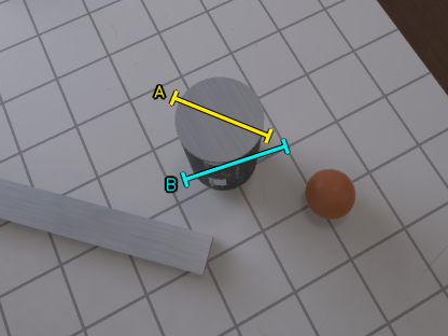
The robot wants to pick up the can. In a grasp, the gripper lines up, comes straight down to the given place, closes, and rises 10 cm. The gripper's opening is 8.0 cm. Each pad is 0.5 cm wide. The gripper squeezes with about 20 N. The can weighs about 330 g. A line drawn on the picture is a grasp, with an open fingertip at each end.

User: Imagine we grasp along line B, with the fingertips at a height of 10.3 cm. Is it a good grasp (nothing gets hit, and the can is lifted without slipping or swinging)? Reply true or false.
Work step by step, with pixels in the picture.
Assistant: Open fingertips: (184, 179) and (285, 146)
Way in: clear.
The fingers overlap it by 1.9 cm from their tips.
They meet a corner or a slope.
That's too steep for friction to hold.
Answer: false
